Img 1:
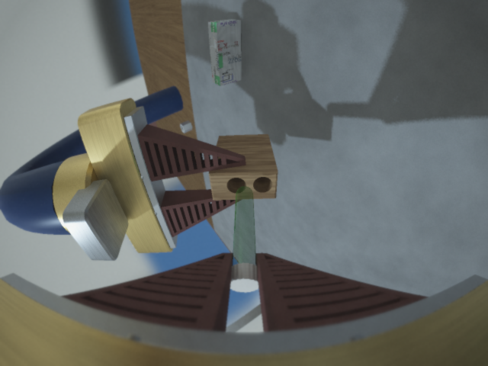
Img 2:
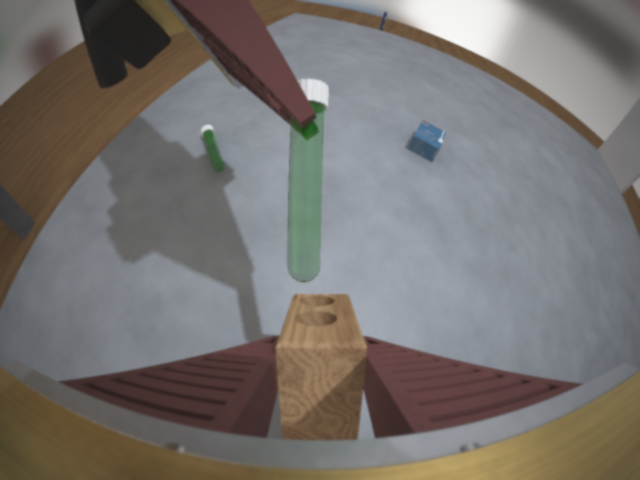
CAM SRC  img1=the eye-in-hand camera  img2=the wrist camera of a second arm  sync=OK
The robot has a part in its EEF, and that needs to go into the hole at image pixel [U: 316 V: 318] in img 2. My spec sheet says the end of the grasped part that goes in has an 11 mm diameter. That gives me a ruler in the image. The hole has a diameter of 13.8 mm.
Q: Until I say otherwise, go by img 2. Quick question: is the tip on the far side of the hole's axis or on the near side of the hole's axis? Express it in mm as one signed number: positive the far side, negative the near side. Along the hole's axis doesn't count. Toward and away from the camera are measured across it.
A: 6.1

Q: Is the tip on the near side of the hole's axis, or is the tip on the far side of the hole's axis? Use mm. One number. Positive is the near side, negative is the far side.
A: -6.1
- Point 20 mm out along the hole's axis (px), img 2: (316, 257)
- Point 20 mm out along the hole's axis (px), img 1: (235, 204)
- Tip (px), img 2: (303, 281)
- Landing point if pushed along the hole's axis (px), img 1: (244, 180)
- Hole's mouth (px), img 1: (236, 185)
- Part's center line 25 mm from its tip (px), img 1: (244, 217)
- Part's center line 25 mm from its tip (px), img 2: (304, 206)
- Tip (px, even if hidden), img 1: (244, 189)

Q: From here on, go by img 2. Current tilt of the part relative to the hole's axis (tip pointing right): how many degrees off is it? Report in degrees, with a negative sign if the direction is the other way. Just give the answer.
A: -1

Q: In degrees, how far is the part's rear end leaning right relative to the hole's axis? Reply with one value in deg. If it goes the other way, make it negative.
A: 1
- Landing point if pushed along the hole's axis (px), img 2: (303, 311)
